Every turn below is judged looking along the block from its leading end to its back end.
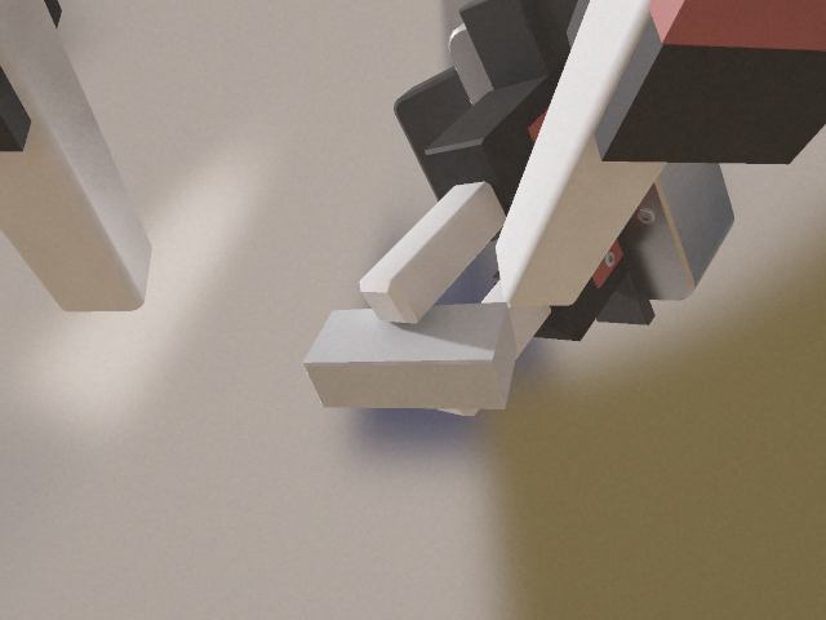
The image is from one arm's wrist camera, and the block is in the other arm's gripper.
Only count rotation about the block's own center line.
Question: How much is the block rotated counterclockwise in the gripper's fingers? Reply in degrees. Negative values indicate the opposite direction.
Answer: -13.6
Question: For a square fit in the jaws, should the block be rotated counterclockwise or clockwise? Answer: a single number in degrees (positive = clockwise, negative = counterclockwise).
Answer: -13.6
